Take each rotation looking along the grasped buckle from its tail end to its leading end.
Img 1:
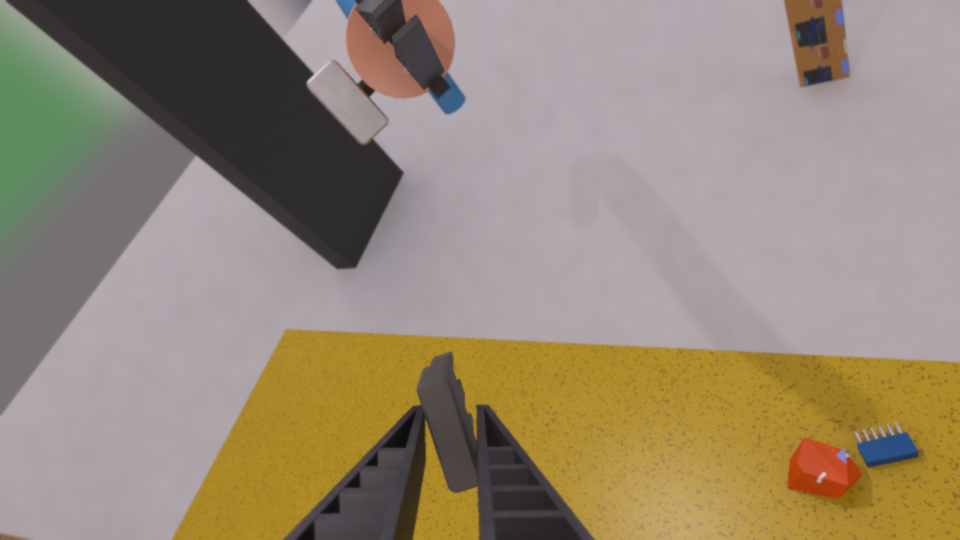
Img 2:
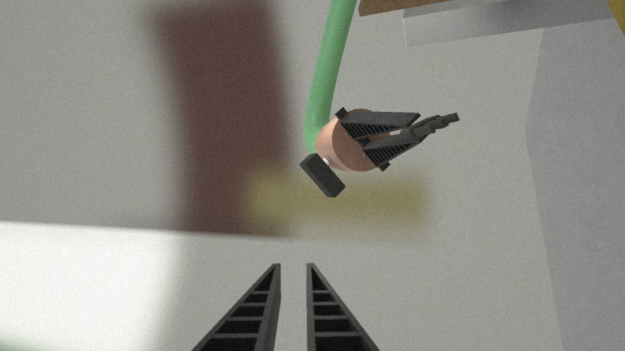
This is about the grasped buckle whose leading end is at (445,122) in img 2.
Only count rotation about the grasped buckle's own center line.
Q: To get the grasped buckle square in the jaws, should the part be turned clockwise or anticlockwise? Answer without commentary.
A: clockwise
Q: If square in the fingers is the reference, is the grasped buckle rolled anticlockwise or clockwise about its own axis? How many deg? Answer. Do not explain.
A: anticlockwise, 17°
